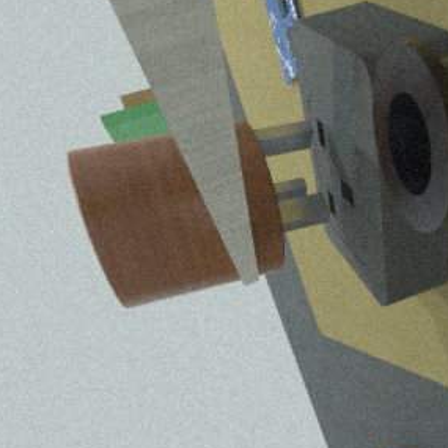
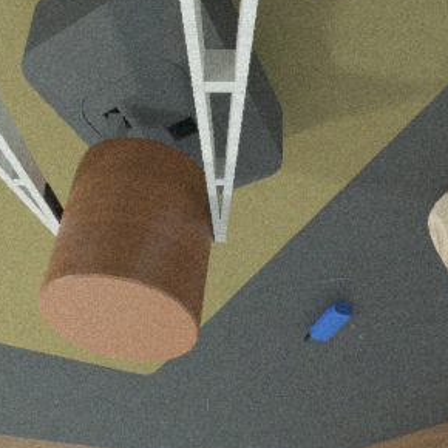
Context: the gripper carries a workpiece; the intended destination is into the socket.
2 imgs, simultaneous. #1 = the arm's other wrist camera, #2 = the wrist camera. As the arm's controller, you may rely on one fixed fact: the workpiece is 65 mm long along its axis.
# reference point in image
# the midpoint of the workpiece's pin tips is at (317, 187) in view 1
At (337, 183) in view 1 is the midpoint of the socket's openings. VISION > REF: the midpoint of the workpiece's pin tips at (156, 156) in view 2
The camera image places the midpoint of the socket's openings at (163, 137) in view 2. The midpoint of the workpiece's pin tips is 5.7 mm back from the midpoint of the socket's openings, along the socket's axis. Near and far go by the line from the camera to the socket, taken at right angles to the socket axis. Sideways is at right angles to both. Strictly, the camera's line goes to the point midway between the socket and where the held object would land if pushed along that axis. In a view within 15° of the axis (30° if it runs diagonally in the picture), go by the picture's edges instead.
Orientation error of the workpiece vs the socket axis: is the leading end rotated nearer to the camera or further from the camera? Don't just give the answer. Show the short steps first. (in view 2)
If it were straight, the workpiece would be seen about 45° from end-on
It's seen about 41° from end-on
Its tail end leans 45 - 41 = 4° nearer to the camera, so its leading end points further from the camera
Answer: further

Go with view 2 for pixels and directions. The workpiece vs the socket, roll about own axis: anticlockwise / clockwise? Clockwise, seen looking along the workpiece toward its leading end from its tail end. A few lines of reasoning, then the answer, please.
Across its leading end, its midline runs from (121, 154) to (191, 158)
Matched to the socket, that would run from (128, 168) to (186, 143)
So it's rolled about 26° clockwise
Answer: clockwise

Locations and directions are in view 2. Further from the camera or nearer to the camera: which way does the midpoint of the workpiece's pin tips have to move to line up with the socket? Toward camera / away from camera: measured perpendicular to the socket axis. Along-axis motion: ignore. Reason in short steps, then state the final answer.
View 2: leading end at (156, 156), socket at (163, 137)
View 1: leading end at (317, 187), socket at (337, 183)
Let g be the gap along the axis, d the offset away from view 2's camera, and s the offset to the right in view 2
s ≈ -1.7 mm
In view 2 it looks 5.7 mm out along the axis: 0.68 g + 0.73 d + 0.01 s = 5.7
In view 1 it looks 6.3 mm out along the axis: 0.96 g + 0.26 d - 0.1 s = 6.3
Solving: g = 5.7 mm, d = 2.5 mm
Answer: nearer

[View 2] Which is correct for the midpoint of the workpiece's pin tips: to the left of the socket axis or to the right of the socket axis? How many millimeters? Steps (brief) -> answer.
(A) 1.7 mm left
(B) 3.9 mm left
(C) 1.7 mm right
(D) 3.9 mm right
Leading end at (156, 156), socket at (163, 137)
Gap along the axis ≈ 5.7 mm
Pushed straight in, it lands at (158, 142)
Its miss has a component of 5.4 px to the left
Scale that way ≈ 3.18 px/mm
Offset = 5.4 / 3.18 = 1.7 mm
Answer: A
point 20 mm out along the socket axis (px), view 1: (276, 203)
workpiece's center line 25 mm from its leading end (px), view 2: (144, 214)
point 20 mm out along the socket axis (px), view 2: (158, 187)
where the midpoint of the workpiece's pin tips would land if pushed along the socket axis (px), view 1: (334, 181)
